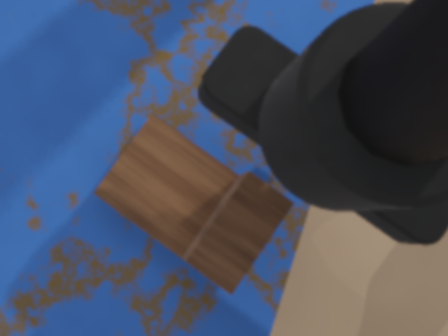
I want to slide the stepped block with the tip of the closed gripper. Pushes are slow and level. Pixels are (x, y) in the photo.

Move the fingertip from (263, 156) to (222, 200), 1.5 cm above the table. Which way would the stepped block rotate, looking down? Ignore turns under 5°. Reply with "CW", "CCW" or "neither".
neither
